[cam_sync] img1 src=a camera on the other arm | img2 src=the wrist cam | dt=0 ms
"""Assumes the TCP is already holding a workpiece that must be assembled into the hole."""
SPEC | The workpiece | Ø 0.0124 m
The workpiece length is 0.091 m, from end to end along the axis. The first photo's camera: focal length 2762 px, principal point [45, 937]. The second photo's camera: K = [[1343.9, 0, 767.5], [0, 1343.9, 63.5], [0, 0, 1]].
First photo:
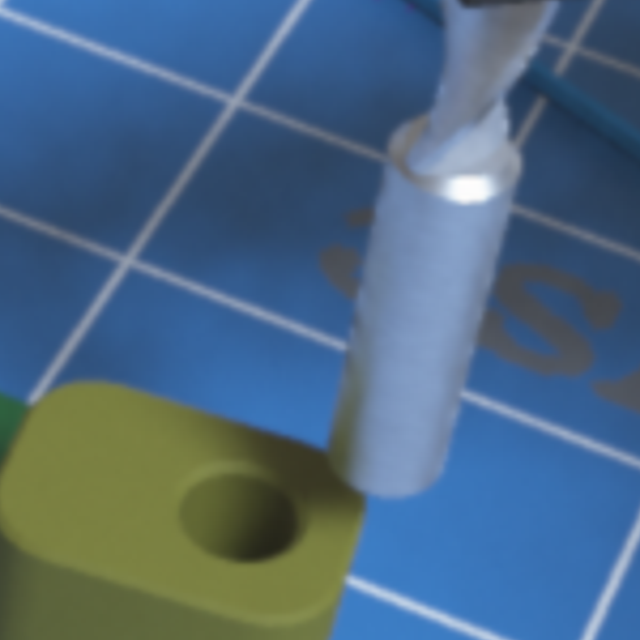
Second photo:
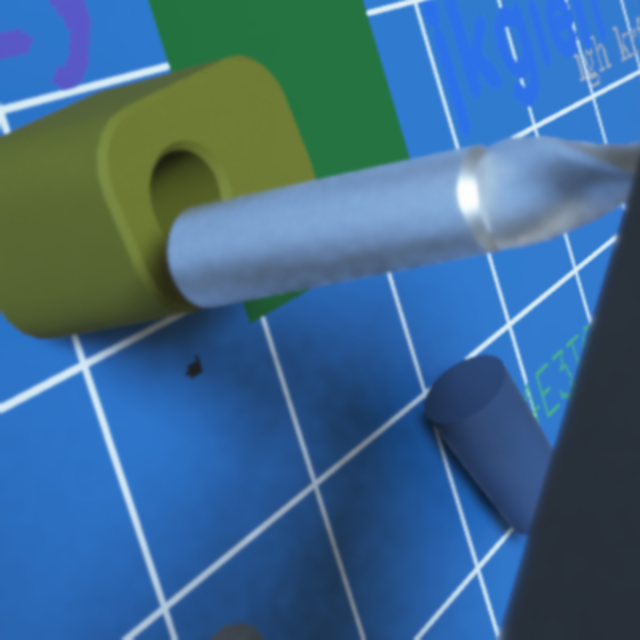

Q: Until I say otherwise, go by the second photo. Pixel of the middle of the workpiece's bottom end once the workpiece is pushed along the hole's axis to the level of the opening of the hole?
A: [140, 269]
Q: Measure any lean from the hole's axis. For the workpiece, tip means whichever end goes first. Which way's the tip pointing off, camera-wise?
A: Toward the camera.
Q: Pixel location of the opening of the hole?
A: [192, 196]
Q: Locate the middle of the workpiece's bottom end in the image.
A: [196, 258]
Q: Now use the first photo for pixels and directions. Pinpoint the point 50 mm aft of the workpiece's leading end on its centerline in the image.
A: [477, 61]
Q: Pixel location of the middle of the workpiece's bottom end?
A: [382, 463]
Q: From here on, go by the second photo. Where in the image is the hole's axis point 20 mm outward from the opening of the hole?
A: [319, 167]
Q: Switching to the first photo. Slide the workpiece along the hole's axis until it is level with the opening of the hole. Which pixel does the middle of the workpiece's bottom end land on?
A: [366, 518]
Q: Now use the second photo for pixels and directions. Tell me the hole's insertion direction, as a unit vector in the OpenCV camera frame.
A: [-0.93, 0.21, 0.29]
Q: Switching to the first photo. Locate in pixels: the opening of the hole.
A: [240, 511]
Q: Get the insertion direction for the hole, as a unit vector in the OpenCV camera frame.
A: [-0.10, 0.56, 0.82]
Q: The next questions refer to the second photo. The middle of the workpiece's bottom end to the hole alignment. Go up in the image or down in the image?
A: Up
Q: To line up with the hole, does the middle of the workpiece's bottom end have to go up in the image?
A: Yes
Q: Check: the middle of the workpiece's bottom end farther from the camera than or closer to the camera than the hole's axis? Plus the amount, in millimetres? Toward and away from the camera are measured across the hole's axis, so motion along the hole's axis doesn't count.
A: Closer, 11.3 mm
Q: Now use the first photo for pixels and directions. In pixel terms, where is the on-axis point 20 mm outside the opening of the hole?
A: [272, 374]
